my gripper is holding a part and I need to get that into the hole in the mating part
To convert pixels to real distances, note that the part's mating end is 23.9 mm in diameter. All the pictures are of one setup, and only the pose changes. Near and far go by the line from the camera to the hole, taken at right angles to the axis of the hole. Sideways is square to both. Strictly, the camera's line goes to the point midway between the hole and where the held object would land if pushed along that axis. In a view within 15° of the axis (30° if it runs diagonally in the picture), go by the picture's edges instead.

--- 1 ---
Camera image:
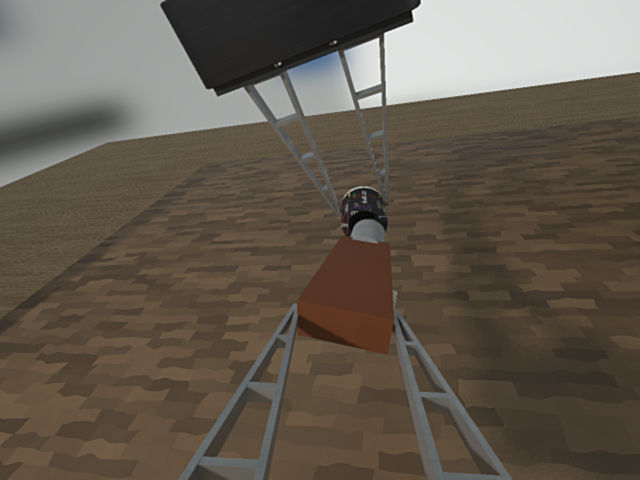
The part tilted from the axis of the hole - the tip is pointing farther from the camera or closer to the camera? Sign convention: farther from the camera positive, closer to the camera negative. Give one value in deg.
+6
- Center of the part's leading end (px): [369, 231]
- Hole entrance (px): [364, 224]

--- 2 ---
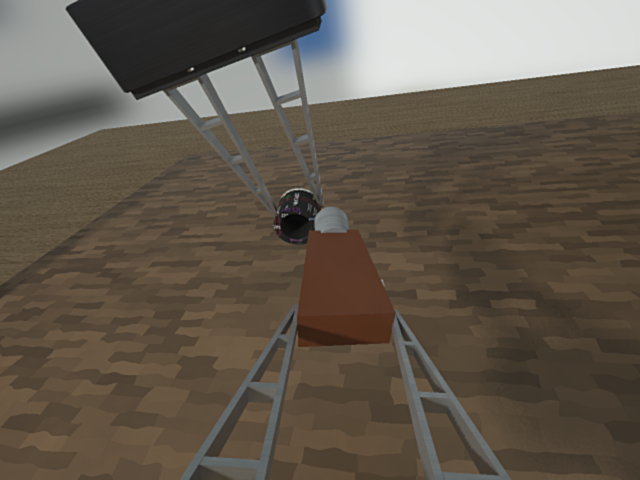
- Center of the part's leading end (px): [330, 217]
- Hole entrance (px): [296, 227]

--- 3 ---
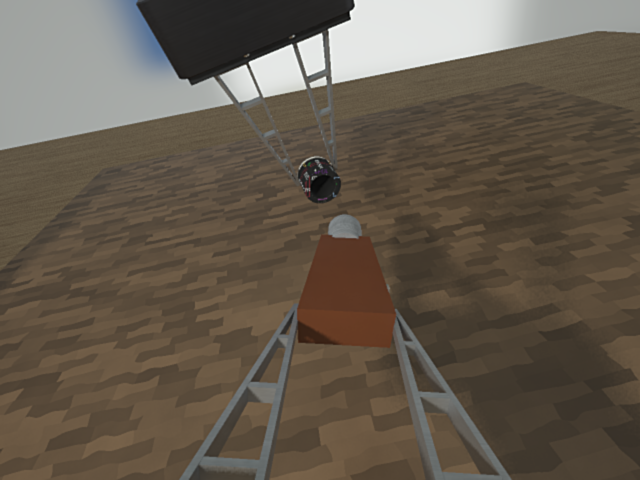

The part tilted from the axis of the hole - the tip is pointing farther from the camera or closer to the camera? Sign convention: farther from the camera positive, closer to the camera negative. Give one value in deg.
+12
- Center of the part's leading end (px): [344, 225]
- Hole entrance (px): [323, 187]

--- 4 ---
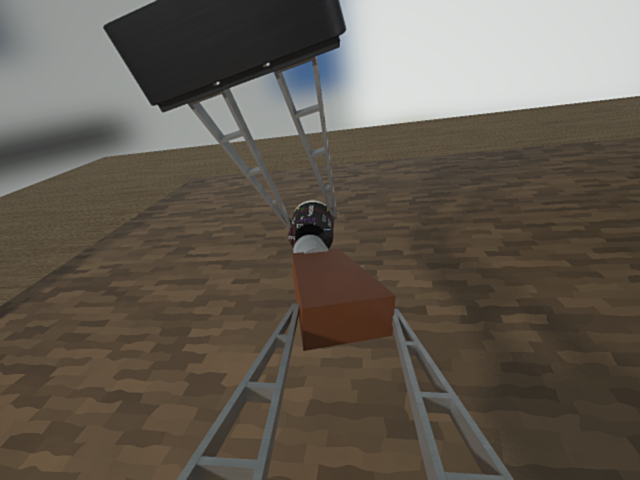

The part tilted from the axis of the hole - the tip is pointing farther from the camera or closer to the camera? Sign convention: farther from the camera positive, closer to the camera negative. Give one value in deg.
+14
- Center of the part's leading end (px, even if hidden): [307, 247]
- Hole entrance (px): [310, 237]
